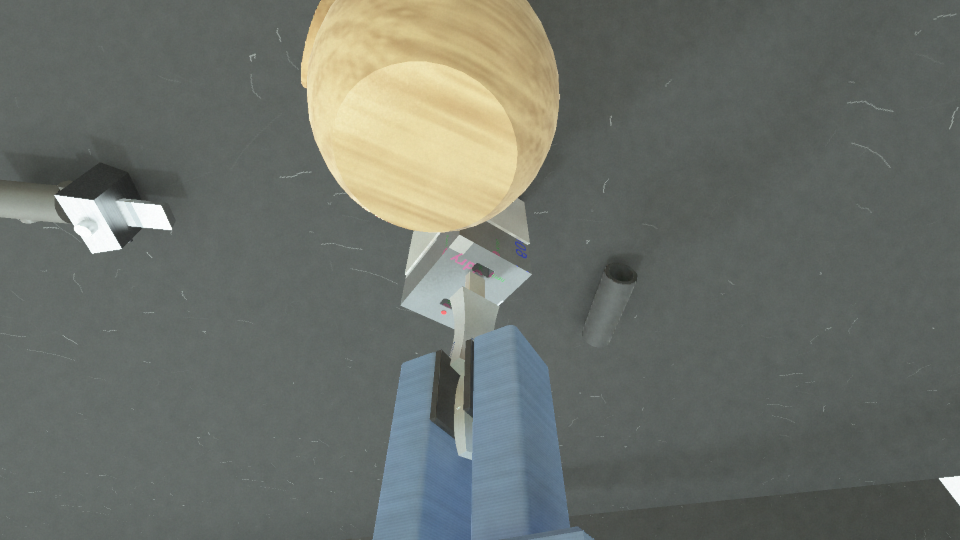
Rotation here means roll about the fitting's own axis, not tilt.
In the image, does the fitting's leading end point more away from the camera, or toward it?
Away

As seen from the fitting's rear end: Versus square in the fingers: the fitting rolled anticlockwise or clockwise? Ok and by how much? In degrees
Anticlockwise, 22°

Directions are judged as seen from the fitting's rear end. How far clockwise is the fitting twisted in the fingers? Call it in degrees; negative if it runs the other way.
-22

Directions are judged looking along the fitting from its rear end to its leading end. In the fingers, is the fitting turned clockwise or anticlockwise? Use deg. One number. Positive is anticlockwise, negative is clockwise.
22
